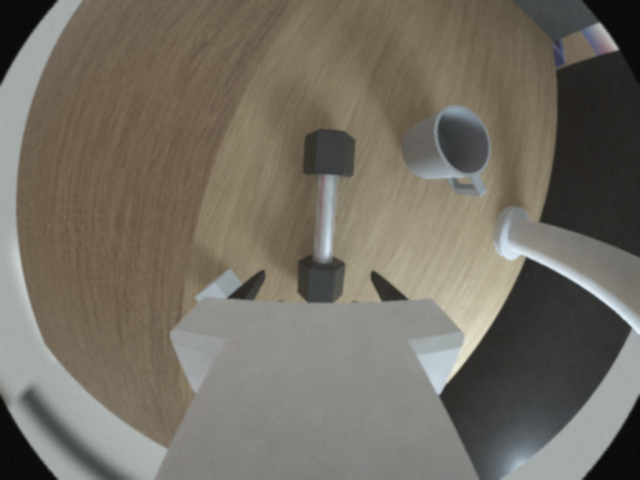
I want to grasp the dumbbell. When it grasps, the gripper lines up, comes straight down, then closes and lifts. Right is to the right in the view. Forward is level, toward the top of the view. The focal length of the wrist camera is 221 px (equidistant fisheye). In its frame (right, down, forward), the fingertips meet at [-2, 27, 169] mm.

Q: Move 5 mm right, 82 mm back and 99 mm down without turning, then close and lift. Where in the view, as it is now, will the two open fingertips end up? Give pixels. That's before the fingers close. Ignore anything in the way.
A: [290, 303] and [353, 303]

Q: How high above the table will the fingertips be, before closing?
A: 20 mm

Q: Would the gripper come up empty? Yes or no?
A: Yes

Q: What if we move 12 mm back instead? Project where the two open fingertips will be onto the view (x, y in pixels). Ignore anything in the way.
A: [266, 287] and [369, 288]

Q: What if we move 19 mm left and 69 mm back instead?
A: [252, 340] and [342, 343]
